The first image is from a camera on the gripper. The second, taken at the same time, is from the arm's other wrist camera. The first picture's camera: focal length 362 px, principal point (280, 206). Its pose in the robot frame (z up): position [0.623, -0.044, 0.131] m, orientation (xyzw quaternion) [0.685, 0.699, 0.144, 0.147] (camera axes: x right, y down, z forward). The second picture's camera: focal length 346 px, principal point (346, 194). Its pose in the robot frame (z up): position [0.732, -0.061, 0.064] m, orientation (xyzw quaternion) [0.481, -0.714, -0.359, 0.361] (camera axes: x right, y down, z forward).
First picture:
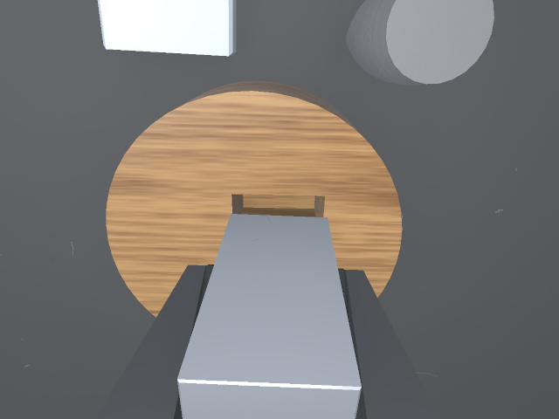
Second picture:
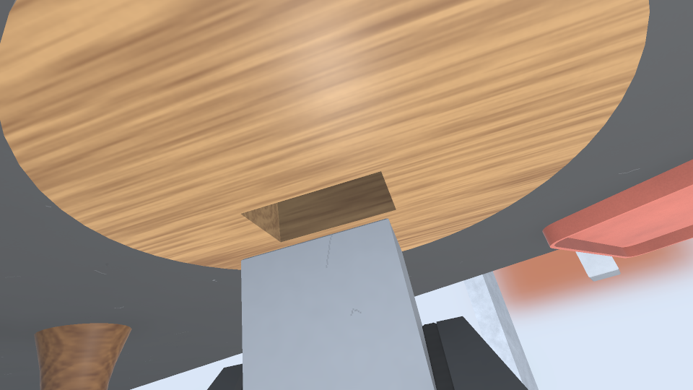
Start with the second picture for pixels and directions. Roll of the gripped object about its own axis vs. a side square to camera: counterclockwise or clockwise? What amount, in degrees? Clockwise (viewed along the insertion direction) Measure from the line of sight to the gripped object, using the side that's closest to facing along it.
counterclockwise, 15 deg
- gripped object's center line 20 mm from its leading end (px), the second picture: (345, 373)
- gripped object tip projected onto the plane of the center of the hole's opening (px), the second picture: (320, 209)
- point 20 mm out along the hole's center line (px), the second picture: (339, 313)
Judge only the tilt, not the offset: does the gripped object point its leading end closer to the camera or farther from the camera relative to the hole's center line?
farther
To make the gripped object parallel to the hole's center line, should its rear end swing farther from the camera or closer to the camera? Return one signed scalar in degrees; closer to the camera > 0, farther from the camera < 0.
-2
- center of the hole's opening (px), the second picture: (324, 211)
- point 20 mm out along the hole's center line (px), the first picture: (276, 256)
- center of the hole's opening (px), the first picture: (277, 221)
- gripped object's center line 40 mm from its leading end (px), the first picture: (271, 355)
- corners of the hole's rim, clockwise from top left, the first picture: (231, 194), (325, 195), (321, 246), (233, 245)
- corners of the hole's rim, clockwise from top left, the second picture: (240, 213), (381, 171), (396, 209), (280, 242)
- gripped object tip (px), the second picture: (327, 254)
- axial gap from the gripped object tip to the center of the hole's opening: 9.4 mm
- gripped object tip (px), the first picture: (278, 240)
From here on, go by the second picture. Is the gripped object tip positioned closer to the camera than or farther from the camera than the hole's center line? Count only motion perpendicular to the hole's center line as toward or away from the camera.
closer
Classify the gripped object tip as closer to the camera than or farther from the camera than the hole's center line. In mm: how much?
closer, 1.2 mm
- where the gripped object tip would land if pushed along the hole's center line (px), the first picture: (278, 225)
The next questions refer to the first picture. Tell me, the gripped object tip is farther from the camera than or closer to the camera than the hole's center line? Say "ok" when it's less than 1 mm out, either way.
farther
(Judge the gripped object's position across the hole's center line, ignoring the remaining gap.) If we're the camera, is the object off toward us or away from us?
away from us
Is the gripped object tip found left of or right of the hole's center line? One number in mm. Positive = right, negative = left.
+0.3
